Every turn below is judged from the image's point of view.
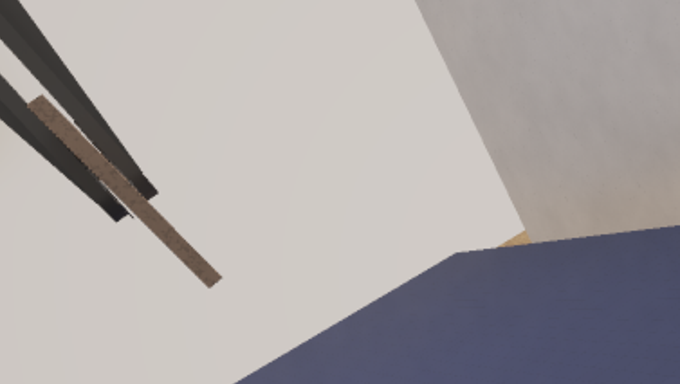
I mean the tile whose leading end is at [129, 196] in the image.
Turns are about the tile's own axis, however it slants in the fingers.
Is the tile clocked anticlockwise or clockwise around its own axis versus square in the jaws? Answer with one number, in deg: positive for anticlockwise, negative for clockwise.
+3
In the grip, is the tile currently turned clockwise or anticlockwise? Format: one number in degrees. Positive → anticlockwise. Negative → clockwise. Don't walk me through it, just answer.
+3
